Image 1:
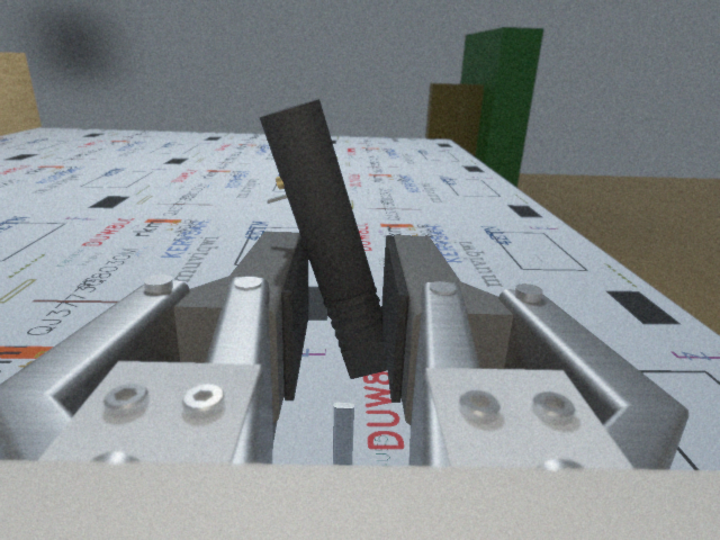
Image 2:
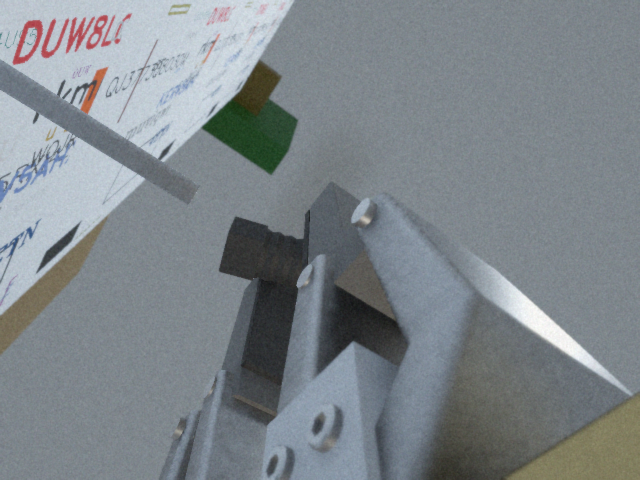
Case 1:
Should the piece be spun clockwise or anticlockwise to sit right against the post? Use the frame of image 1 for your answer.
clockwise
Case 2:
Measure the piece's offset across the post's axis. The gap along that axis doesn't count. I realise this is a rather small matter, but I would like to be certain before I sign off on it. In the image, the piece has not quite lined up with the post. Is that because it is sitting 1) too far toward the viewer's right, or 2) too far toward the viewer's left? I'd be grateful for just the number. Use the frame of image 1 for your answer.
1
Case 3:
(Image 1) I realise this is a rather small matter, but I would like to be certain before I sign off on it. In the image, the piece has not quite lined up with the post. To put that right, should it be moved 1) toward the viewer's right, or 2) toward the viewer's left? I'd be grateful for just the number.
2
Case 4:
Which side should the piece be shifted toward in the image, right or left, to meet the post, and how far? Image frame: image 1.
Left, 7 mm
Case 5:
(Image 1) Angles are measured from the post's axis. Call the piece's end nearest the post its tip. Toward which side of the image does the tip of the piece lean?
Right
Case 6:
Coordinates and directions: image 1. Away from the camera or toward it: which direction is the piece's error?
Away from the camera.
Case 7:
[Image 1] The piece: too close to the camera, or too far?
Too far
